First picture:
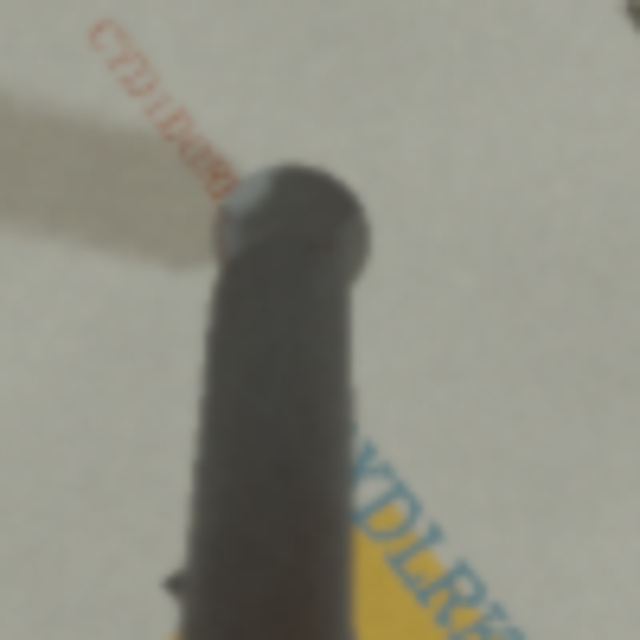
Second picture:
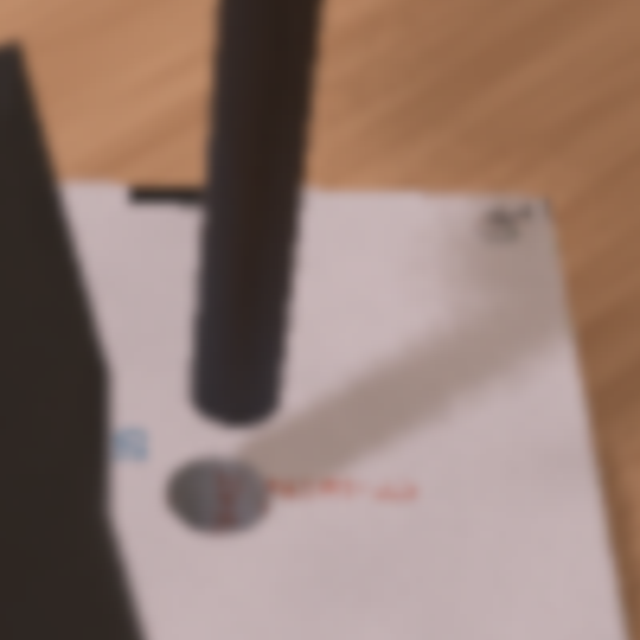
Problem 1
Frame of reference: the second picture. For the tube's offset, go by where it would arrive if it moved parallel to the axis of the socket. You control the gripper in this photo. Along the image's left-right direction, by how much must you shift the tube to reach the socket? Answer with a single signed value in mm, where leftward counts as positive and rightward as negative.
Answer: +0.7 mm
